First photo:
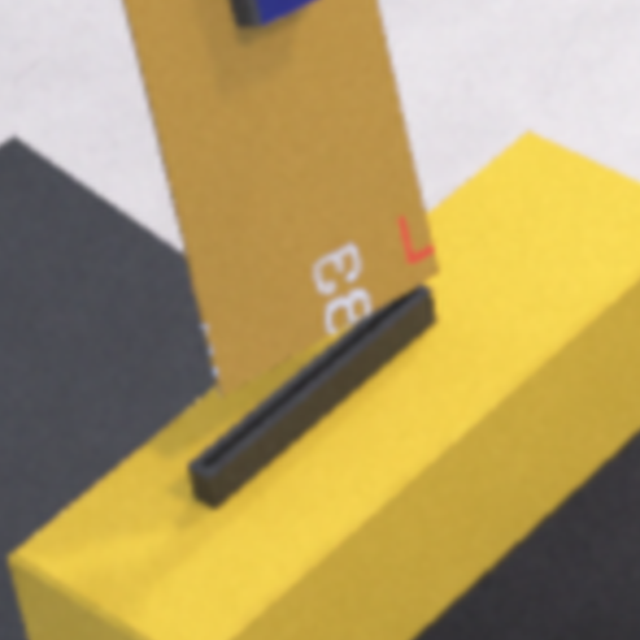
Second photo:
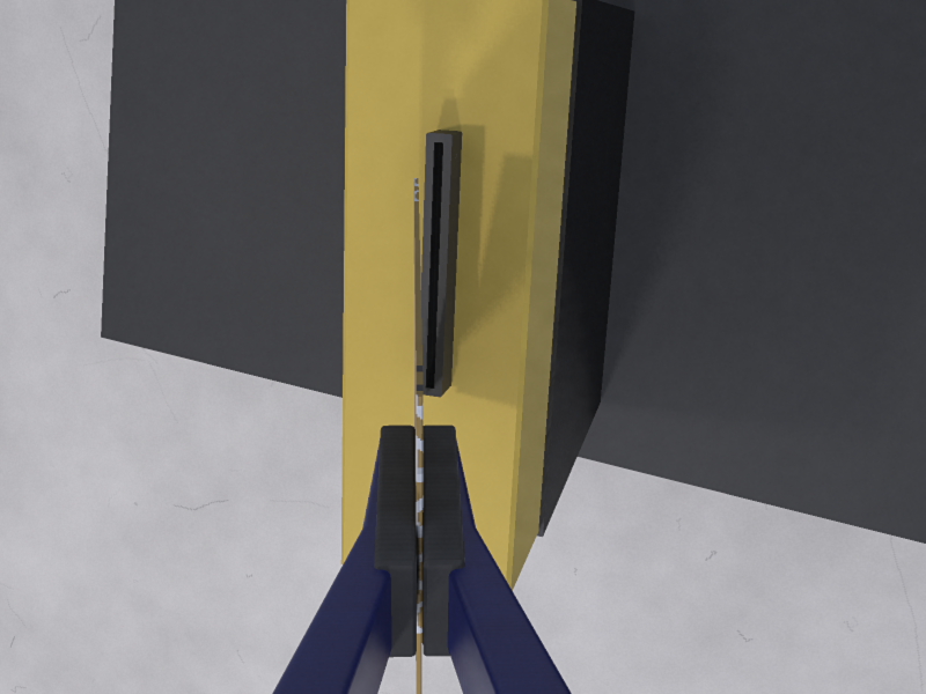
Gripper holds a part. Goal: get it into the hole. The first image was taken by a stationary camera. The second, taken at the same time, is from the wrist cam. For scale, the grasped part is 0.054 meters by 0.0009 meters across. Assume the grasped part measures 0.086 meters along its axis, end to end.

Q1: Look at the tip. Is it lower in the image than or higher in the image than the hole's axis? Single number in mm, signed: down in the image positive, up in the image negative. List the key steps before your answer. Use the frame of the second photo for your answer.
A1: Tip at x=416, y=298, hole at x=434, y=269
Gap along the axis ≈ 7.3 mm
Pushed straight in, it lands at x=426, y=290
Its miss has a component of 21.7 px down in the image
Scale that way ≈ 4.44 px/mm
Offset = 21.7 / 4.44 = 4.9 mm
Final answer: 4.9
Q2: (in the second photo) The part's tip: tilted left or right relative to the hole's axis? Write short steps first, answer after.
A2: Tip at x=416, y=298
50 mm back along its center line: x=417, y=423
If it were straight, that would be at x=326, y=365
The difference has a component of 83.3 px right
At about 5.55 px/mm, that's 83.3 / 5.55 = 15.0 mm
Its rear end leans asin(15.0 / 50) = 17° that way, so its tip points left
Final answer: left
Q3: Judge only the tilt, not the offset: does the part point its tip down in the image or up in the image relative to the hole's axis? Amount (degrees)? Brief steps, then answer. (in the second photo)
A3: Tip at x=416, y=298
50 mm back along its center line: x=417, y=423
If it were straight, that would be at x=326, y=365
The difference has a component of 56.2 px down in the image
At about 5.55 px/mm, that's 56.2 / 5.55 = 10.1 mm
Its rear end leans asin(10.1 / 50) = 12° that way, so its tip points up in the image
Final answer: 12 degrees up
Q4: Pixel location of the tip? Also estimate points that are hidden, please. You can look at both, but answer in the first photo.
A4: x=333, y=333
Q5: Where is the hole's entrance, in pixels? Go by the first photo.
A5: x=312, y=375
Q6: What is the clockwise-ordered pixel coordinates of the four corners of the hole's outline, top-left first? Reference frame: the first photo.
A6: x=201, y=462, x=410, y=287, x=418, y=292, x=210, y=467
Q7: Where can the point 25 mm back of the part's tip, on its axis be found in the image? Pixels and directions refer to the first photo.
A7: x=302, y=202
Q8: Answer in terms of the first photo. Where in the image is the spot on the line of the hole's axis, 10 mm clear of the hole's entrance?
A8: x=305, y=334
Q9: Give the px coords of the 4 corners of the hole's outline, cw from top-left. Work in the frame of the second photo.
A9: x=434, y=143, x=443, y=144, x=434, y=387, x=425, y=386
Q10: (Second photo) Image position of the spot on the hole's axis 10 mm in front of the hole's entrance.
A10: x=420, y=279
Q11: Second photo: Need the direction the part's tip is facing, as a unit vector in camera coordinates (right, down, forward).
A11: [-0.05, -0.47, 0.88]
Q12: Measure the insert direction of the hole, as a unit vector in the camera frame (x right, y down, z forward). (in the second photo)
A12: [0.26, -0.27, 0.93]
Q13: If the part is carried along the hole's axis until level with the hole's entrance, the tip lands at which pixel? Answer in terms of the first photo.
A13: x=338, y=363
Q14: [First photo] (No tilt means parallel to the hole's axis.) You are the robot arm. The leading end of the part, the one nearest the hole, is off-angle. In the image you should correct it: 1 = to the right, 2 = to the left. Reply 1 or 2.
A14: 2
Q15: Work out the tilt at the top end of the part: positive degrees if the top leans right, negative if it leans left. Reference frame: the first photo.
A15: -3°
